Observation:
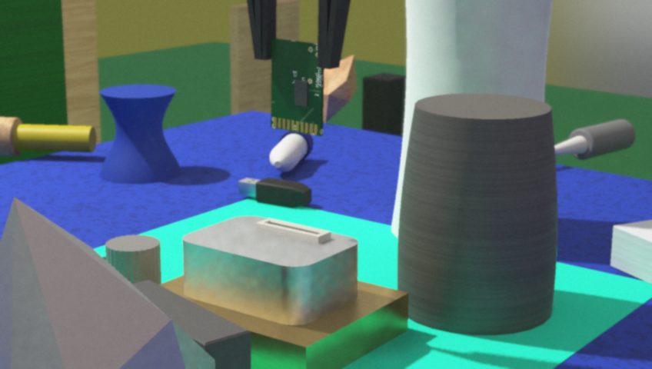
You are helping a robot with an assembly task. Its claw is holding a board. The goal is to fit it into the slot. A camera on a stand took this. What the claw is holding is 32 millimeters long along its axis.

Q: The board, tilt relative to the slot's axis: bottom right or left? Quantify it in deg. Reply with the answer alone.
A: 1 degree left
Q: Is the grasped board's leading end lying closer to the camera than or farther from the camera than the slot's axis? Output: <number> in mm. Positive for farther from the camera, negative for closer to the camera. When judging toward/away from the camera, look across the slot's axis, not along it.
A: 0
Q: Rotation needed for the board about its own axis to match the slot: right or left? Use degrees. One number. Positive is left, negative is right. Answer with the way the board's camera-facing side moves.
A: -1
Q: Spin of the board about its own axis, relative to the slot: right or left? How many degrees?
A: 1 degree left
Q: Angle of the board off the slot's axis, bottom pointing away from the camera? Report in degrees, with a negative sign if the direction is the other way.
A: 0
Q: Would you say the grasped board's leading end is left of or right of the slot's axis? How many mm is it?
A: 1 mm right
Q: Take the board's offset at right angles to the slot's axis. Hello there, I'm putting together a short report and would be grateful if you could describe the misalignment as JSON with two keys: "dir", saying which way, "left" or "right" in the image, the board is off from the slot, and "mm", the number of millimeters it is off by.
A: {"dir": "right", "mm": 1}
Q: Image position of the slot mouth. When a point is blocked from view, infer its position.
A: (293, 227)
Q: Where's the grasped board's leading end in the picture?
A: (296, 131)
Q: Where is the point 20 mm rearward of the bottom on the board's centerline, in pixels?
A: (297, 75)
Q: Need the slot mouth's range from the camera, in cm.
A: 41.5 cm
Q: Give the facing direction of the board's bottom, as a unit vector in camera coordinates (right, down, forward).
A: [-0.02, 0.97, 0.26]
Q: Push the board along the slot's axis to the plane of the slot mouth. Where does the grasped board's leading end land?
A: (296, 227)
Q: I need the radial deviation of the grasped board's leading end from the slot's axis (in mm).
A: 1
